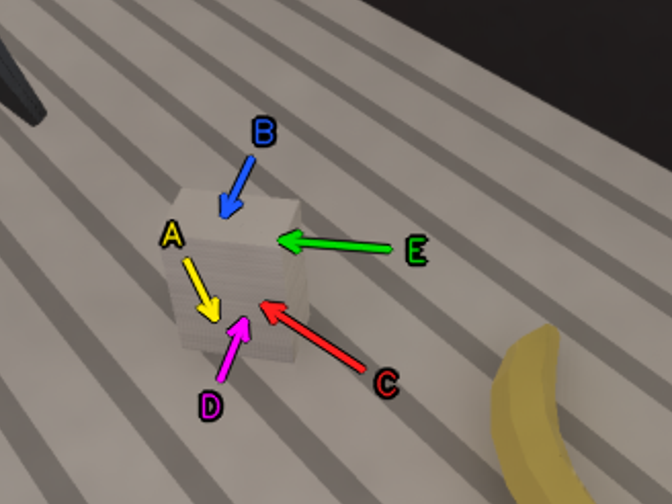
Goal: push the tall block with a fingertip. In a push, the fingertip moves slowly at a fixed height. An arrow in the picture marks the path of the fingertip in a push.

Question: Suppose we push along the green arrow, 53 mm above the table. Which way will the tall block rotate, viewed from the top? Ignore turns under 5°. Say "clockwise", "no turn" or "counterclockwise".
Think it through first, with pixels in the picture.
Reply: The push goes from (388, 249) to (281, 240).
In the picture, it goes mostly left.
The center of mass is at (238, 277). Projected to the push's height, it's at (235, 255).
The push's line passes above the center of mass.
Pushing left, above the center of mass, turns it counterclockwise.
Answer: counterclockwise
